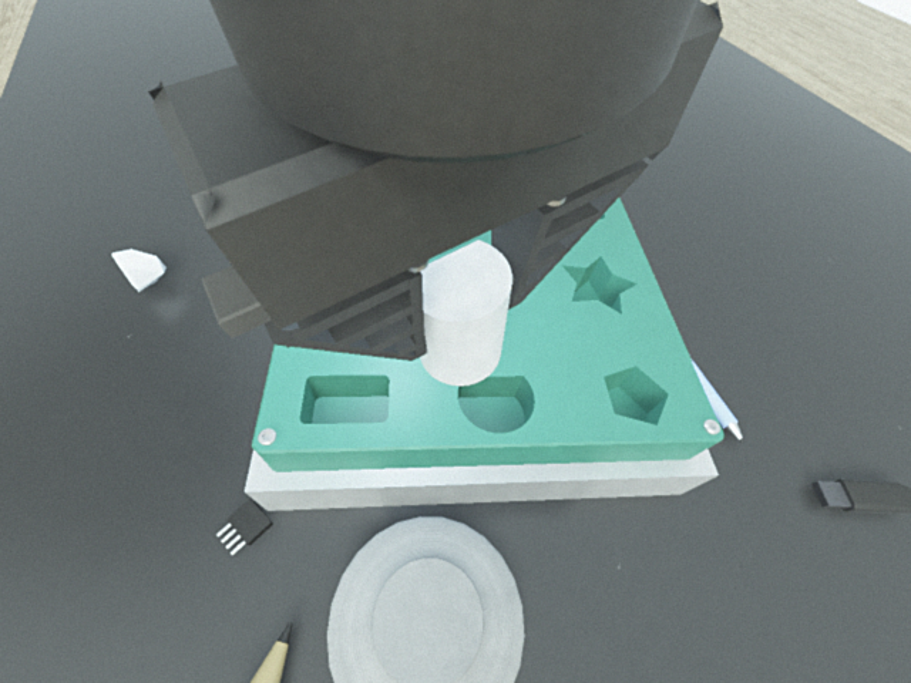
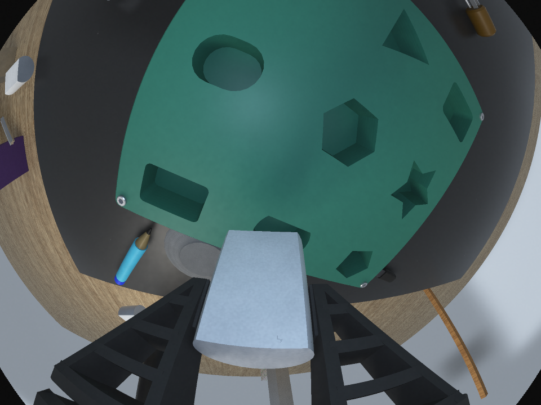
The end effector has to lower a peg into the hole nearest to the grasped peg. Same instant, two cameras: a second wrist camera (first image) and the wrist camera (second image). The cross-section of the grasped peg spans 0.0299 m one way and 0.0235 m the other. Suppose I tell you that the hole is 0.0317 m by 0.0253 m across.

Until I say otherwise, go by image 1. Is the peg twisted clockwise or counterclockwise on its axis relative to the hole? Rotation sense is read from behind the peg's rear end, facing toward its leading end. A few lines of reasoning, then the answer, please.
Across its leading end, its midline runs from (424, 367) to (493, 329)
Matched to the hole, that would run from (419, 350) to (500, 345)
So it's rolled about 28° counterclockwise
=> Counterclockwise

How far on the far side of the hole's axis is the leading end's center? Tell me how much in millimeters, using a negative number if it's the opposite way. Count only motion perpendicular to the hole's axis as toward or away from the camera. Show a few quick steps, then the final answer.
Image 1: leading end at (460, 348), hole at (496, 396)
Image 2: leading end at (263, 248), hole at (281, 237)
Let g be the gap along the axis, d the offset away from image 1's camera, and s the offset to the right in image 1
s ≈ -18.1 mm
In image 1 it looks 11.9 mm out along the axis: 0.48 g + 0.87 d + 0.1 s = 11.9
In image 2 it looks 2.6 mm out along the axis: 0.64 g - 0.41 d + 0.65 s = 2.6
Solving: g = 24.0 mm, d = 2.5 mm
=> 2.5

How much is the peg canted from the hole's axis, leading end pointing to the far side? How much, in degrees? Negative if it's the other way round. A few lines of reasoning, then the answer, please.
If it were straight, the peg would be seen about 34° from end-on
It's seen about 29° from end-on
Its rear end leans 34 - 29 = 5° to the near side, so its leading end points to the far side
=> 5

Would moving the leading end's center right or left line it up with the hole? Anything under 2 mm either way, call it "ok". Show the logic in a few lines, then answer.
Leading end at (460, 348), hole at (496, 396)
Gap along the axis ≈ 23.9 mm
Pushed straight in, it lands at (454, 380)
Its miss has a component of 44.4 px left
Scale that way ≈ 2.45 px/mm
Offset = 44.4 / 2.45 = 18.1 mm
=> Right

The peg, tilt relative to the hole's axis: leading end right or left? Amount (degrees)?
Right, 5°

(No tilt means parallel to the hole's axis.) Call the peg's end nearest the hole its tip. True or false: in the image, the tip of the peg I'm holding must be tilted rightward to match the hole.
False

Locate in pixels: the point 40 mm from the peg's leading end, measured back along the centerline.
(458, 279)

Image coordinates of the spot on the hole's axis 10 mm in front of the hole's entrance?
(500, 384)

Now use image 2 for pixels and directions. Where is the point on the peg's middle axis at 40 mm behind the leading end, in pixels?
(253, 353)

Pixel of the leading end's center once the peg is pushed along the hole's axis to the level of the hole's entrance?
(260, 215)

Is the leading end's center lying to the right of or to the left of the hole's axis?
Left

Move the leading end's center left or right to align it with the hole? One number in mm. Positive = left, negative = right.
-8.8

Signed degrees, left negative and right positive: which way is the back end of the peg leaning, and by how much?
-7°

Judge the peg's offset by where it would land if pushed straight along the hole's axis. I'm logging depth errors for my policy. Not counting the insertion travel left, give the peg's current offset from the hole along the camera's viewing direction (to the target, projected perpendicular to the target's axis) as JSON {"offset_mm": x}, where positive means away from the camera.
{"offset_mm": -16.0}

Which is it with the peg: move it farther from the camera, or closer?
Move it farther from the camera, 16.0 mm.
